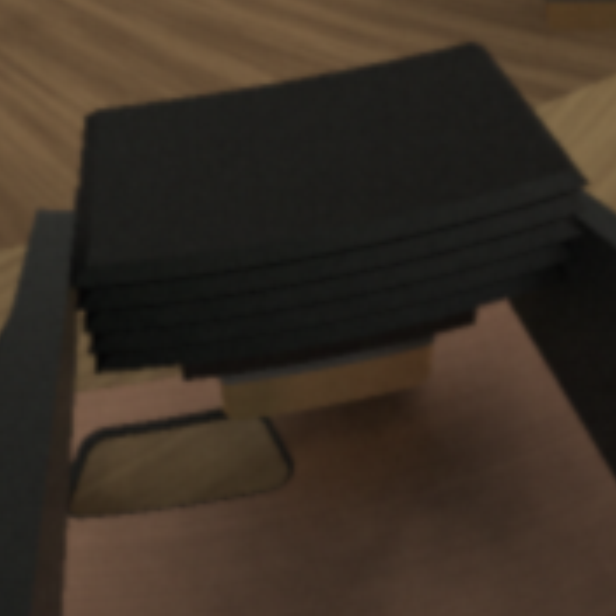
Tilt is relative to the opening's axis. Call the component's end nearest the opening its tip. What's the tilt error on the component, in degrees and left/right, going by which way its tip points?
7° left
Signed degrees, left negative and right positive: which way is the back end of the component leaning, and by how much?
+7°
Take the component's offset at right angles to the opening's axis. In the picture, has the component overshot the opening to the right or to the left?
It has overshot to the right.
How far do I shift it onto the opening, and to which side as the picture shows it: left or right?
24.5 mm to the left
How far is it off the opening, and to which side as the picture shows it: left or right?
24.5 mm to the right
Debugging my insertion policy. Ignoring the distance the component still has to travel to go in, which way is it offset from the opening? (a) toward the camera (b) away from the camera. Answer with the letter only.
b
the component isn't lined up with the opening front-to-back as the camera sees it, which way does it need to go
forward, toward the camera
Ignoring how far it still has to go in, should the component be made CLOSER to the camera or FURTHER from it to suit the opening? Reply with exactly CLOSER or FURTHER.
CLOSER
